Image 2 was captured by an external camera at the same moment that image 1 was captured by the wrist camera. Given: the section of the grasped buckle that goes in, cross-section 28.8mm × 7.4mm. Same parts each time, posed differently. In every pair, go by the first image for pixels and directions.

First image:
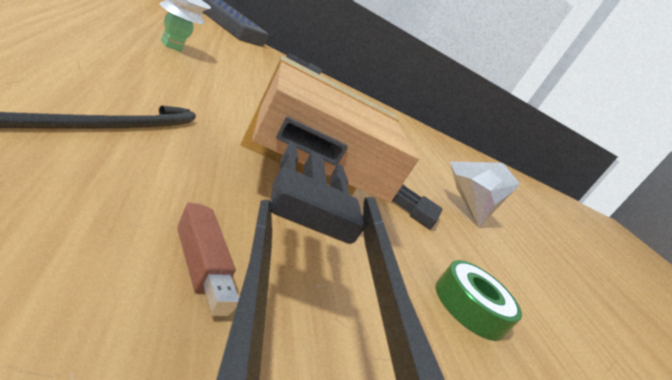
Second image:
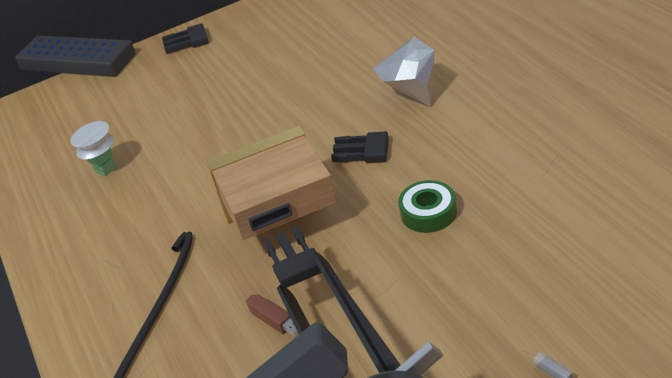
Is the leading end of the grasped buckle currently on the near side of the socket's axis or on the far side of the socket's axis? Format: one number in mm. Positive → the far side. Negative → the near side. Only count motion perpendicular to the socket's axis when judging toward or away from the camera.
-0.5

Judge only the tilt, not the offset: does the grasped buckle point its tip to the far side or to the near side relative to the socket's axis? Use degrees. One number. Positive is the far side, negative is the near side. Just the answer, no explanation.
0

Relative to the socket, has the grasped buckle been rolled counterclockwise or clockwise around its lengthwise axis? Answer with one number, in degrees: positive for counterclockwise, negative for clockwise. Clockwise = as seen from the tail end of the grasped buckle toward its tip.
0

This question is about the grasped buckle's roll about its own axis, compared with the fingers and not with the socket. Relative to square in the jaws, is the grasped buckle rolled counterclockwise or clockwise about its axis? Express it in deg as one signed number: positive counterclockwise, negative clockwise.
-28
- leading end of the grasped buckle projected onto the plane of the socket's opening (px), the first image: x=311, y=141
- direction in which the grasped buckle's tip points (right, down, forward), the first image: [-0.08, -0.47, 0.88]

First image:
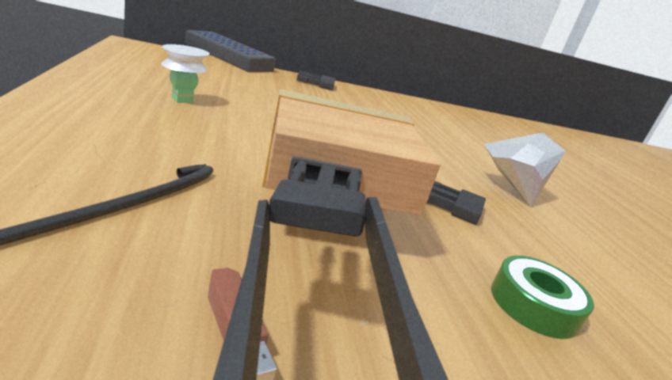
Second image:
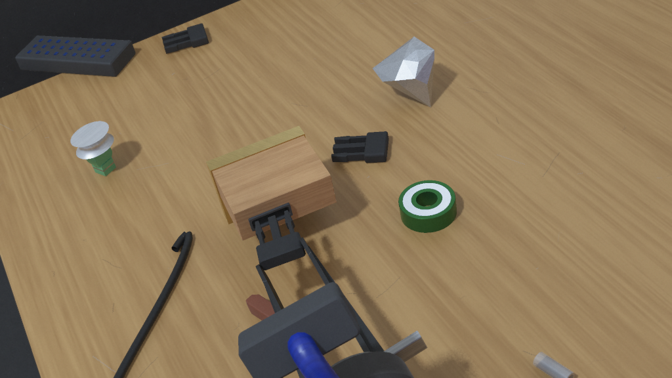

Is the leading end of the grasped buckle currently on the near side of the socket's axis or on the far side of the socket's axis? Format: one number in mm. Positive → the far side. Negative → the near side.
-5.5

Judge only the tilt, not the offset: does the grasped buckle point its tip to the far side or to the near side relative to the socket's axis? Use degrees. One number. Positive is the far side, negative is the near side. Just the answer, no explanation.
+8

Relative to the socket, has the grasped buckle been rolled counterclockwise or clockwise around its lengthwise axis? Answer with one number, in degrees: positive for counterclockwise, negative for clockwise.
+5

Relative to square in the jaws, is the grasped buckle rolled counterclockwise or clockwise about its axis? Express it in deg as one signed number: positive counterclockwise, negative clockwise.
-8
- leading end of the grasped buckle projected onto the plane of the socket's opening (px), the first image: x=326, y=164
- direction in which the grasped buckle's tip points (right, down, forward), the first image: [0.07, -0.34, 0.94]

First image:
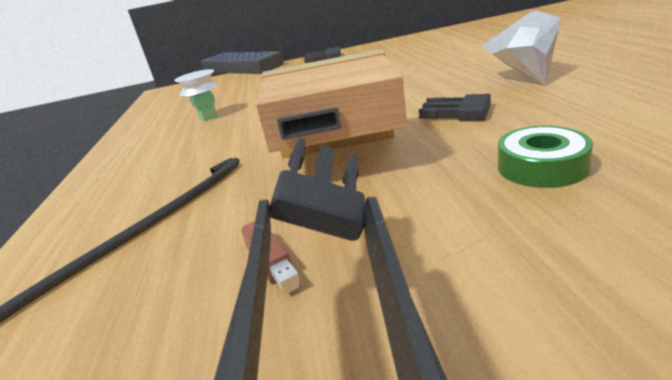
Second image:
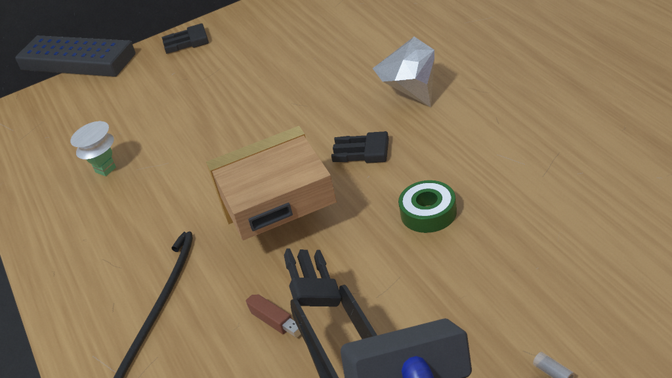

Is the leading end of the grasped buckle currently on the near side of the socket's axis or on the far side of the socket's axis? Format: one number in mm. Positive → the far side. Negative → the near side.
-4.0

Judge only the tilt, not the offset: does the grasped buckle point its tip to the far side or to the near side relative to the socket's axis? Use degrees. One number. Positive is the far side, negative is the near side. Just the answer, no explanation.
-4

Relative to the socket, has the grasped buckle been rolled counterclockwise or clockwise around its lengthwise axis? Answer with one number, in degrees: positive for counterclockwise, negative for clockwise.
-28

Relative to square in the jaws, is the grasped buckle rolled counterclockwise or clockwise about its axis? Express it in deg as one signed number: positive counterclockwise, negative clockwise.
-17
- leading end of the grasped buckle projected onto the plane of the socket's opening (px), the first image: x=320, y=116
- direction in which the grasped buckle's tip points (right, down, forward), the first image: [0.05, -0.53, 0.84]

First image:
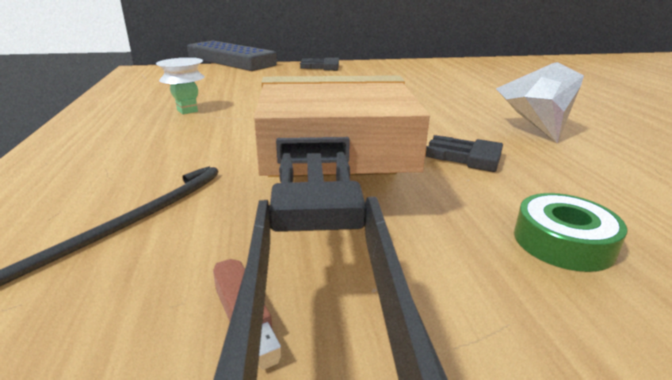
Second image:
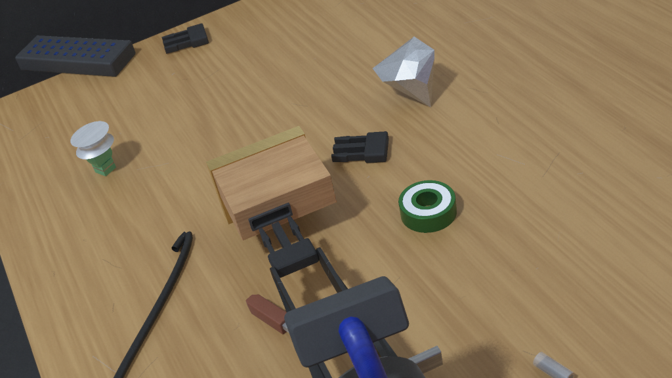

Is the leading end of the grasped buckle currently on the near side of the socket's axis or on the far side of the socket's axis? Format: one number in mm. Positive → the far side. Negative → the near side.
0.0

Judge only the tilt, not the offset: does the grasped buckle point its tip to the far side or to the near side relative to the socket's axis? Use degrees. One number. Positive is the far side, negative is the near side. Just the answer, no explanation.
0

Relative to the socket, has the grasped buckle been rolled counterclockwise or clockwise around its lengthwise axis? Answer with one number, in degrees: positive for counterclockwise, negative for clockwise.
0

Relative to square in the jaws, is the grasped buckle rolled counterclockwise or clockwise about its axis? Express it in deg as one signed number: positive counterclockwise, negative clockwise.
0
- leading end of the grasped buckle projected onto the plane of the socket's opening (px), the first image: x=313, y=151
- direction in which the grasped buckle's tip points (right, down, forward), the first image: [-0.07, -0.47, 0.88]

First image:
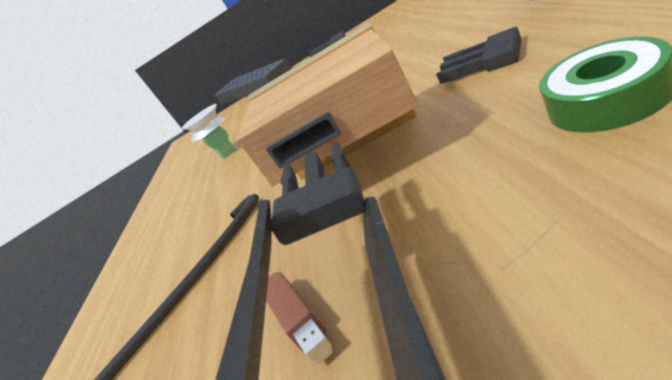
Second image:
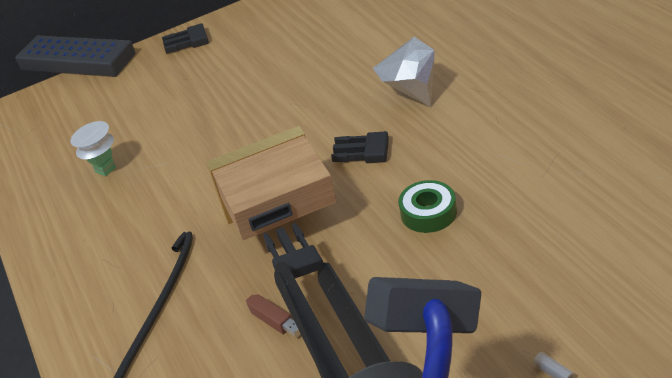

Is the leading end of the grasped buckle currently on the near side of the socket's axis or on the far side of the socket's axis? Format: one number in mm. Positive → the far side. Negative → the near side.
+4.2

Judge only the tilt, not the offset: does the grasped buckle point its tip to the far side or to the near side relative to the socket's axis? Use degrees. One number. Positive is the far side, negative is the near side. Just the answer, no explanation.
0

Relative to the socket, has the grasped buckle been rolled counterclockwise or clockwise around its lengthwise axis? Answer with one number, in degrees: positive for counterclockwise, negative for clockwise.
-5

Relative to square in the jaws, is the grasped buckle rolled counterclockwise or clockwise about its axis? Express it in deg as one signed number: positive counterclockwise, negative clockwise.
+25
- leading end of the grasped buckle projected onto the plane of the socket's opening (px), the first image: x=313, y=149
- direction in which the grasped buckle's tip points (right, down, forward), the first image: [-0.07, -0.47, 0.88]
